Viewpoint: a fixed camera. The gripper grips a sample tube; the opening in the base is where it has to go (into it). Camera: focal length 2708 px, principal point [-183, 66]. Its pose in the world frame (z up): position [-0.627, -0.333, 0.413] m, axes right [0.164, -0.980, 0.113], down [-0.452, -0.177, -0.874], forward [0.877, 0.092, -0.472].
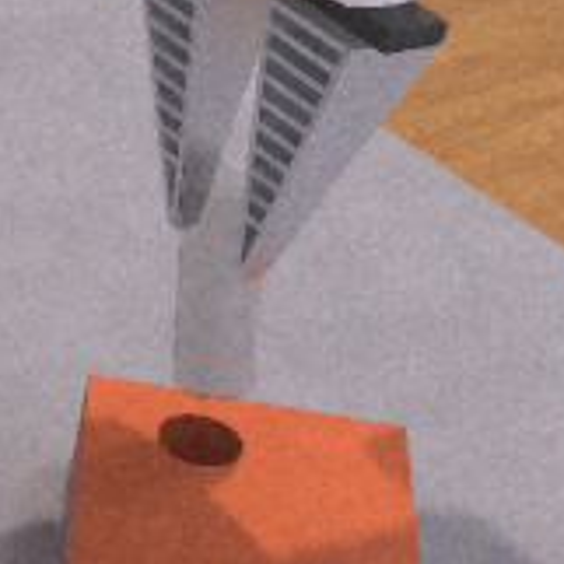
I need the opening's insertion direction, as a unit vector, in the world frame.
[0.00, 0.00, -1.00]

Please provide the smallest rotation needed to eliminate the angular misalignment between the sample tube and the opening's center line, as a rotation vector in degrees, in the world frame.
[8, -4, 0]

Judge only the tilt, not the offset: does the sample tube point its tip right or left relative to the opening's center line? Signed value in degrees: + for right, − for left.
8

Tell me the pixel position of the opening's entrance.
[200, 440]

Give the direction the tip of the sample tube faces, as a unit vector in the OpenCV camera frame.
[0.00, 0.92, 0.39]

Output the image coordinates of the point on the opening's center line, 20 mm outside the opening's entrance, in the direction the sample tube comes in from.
[215, 373]

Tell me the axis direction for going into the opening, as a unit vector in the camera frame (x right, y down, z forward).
[-0.11, 0.87, 0.47]

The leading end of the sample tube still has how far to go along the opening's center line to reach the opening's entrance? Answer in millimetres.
17.8 mm

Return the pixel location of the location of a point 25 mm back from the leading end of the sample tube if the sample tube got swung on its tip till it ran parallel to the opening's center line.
[232, 296]

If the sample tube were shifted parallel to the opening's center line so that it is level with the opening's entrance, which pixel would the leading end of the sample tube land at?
[200, 440]

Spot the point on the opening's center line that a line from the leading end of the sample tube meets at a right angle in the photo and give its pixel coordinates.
[213, 381]
